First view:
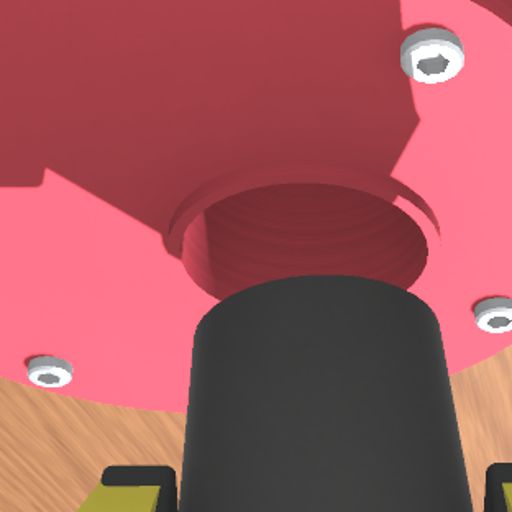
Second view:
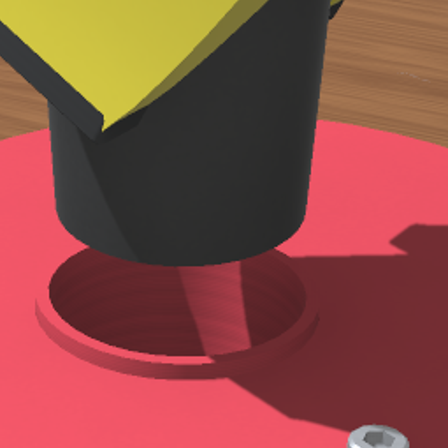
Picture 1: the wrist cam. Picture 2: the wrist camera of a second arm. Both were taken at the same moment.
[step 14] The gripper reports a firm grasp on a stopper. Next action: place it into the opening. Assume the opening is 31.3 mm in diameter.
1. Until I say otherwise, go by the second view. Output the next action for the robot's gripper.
Swing the stopper's rear end 2° to the far side, pivoting on its leading end. Shift the stopper 2.0 mm to the far side. Then guide it straight in.
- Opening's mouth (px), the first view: (304, 257)
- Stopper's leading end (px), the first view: (317, 341)
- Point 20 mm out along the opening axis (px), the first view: (302, 404)
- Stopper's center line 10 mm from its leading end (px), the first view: (321, 420)
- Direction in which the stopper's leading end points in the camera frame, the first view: [-0.05, -0.76, 0.65]
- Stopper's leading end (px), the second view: (180, 204)
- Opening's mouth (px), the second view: (177, 290)
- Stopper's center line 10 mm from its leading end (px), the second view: (182, 125)
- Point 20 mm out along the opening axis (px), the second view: (183, 137)
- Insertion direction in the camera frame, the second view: [-0.02, 0.84, 0.55]
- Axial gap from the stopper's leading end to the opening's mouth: 12.5 mm
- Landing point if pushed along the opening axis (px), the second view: (176, 298)
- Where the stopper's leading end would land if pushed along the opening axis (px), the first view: (317, 252)
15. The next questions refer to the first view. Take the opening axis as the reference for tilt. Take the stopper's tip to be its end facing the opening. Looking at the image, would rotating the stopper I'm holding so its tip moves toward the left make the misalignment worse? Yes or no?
Yes
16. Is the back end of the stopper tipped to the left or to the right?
right
